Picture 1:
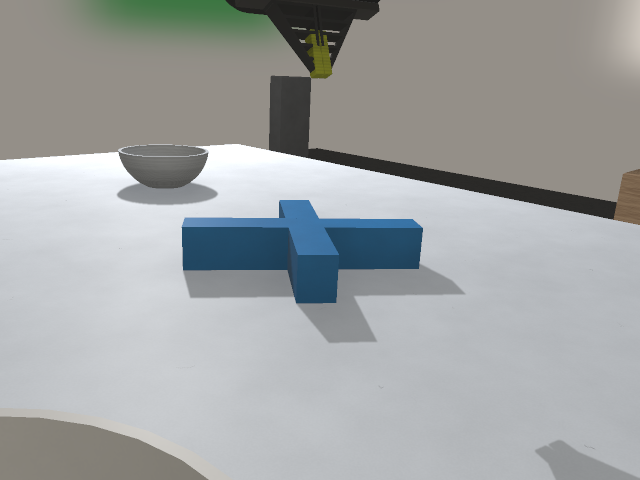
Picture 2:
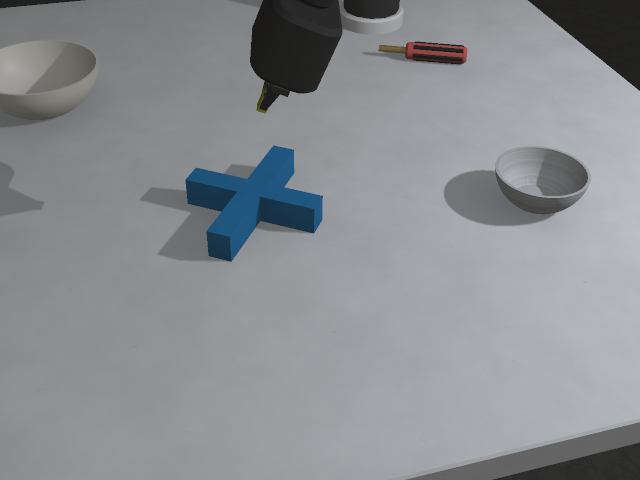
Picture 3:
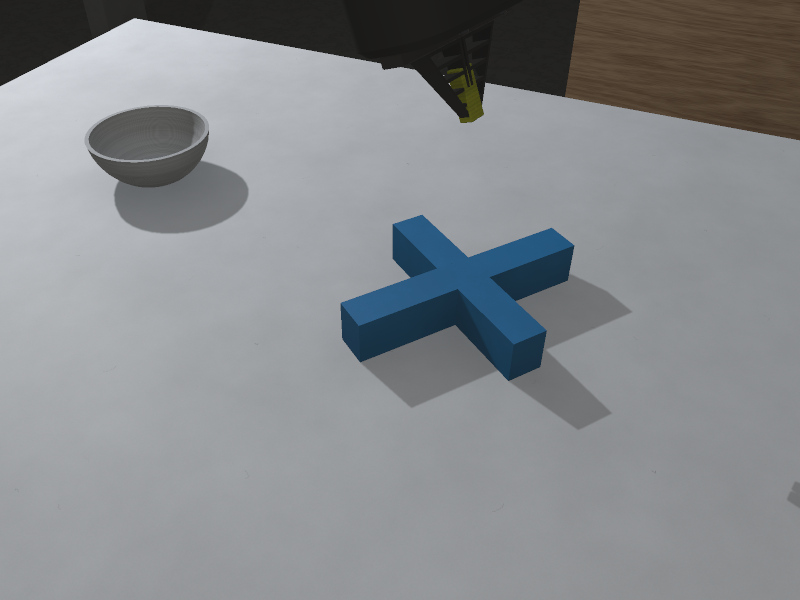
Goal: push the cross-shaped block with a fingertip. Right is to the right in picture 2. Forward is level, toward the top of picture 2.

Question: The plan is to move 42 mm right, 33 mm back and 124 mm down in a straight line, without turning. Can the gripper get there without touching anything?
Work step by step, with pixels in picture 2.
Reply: Path of the gripper's tip: (261, 109) to (308, 245)
Height above the table: 120 mm to -3 mm
After 105 mm, a finger hits the cross-shaped block at (305, 207).
Answer: No.
